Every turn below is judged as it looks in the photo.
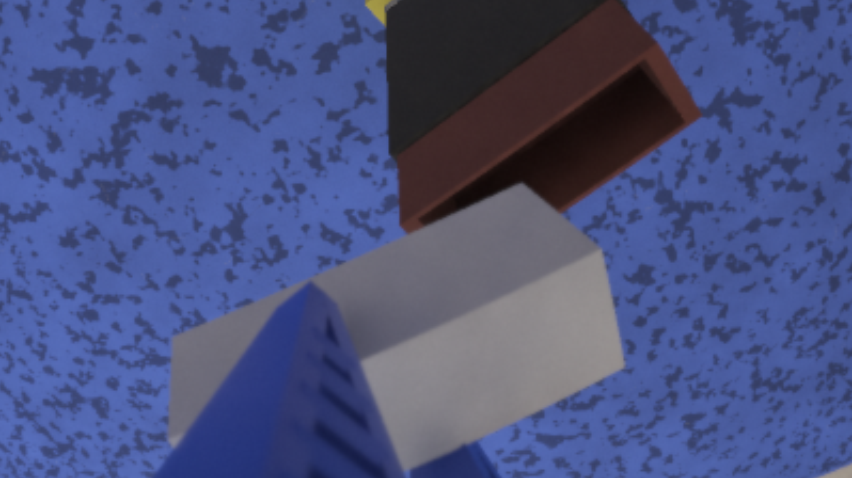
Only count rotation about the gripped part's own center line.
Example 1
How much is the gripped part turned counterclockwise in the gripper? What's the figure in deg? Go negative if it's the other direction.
-20.4
